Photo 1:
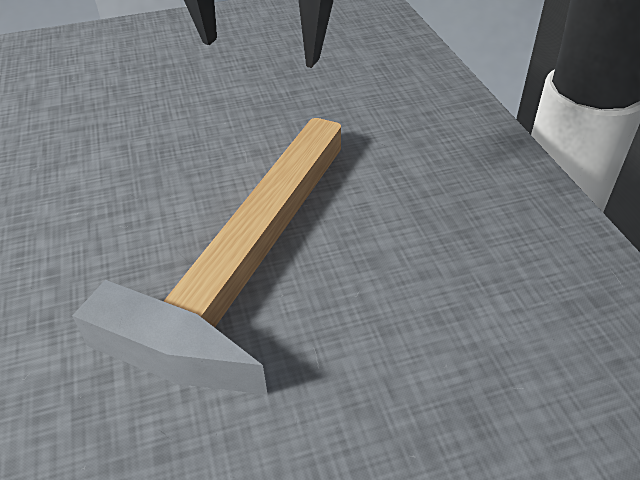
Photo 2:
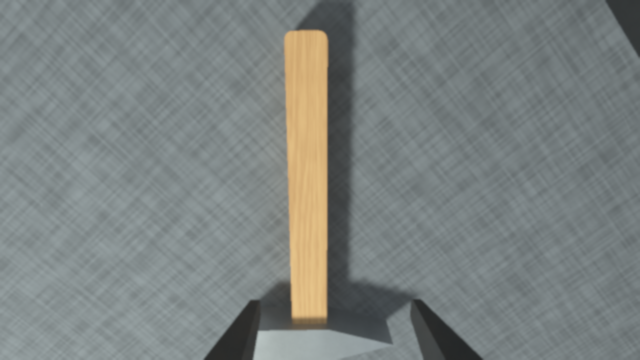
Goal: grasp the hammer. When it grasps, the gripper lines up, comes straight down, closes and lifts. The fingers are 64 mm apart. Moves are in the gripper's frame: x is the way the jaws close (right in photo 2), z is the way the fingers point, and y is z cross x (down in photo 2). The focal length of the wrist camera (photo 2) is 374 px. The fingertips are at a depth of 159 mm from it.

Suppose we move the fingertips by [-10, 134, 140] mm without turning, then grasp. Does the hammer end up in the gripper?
No

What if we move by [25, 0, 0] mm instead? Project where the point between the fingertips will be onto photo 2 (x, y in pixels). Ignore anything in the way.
[394, 306]

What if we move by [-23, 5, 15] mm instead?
[283, 295]

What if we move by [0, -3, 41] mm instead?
[331, 254]

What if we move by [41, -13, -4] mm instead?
[438, 285]

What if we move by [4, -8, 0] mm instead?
[346, 290]

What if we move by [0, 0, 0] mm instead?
[335, 307]

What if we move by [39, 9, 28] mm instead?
[408, 288]
